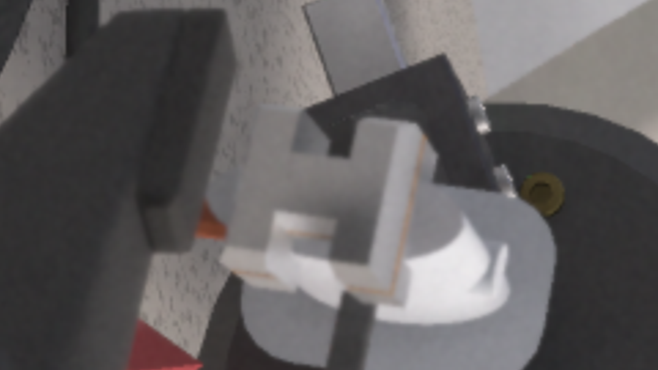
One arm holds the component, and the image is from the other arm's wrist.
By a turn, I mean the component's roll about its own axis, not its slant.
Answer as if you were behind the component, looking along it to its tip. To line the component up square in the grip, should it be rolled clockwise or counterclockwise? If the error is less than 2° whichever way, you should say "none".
clockwise
